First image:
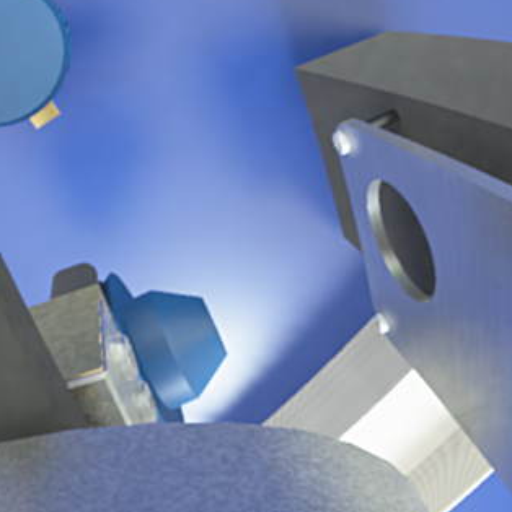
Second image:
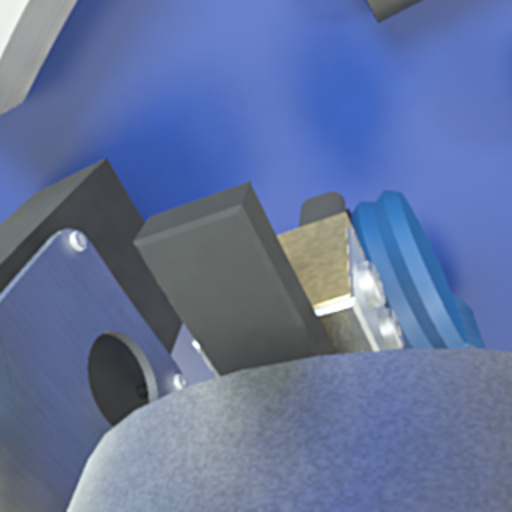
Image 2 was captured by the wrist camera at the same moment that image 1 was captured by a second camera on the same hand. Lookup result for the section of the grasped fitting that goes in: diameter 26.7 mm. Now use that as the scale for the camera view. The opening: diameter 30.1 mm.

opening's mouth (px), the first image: [399, 241]
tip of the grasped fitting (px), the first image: [215, 325]
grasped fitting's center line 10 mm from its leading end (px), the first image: [174, 344]
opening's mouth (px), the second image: [124, 382]
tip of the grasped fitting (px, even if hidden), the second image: [270, 334]
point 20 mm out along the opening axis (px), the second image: [183, 368]
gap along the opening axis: 46.1 mm
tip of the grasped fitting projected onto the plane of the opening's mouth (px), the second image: [124, 375]
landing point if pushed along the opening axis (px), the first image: [397, 243]
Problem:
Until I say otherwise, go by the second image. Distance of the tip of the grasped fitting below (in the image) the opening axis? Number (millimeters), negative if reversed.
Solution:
-2.0
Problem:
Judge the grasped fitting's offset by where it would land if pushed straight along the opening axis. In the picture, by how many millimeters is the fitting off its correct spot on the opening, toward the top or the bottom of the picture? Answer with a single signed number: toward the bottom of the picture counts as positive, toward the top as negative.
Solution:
-2.0 mm
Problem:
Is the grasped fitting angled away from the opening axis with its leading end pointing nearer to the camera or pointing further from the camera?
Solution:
further
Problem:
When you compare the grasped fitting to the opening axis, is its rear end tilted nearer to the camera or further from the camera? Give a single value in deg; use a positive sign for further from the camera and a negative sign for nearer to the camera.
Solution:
-2.1
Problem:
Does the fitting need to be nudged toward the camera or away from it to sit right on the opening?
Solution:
Toward it
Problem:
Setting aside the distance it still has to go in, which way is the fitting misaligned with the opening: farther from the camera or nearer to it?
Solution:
Farther
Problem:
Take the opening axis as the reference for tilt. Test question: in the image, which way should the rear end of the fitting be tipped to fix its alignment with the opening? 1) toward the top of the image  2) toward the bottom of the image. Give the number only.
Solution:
2
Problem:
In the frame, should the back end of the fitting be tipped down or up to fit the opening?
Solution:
down
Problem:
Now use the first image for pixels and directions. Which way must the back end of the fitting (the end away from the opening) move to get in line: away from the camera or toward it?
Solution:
Toward it
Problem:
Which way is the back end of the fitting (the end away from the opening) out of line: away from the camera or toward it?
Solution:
Away from the camera
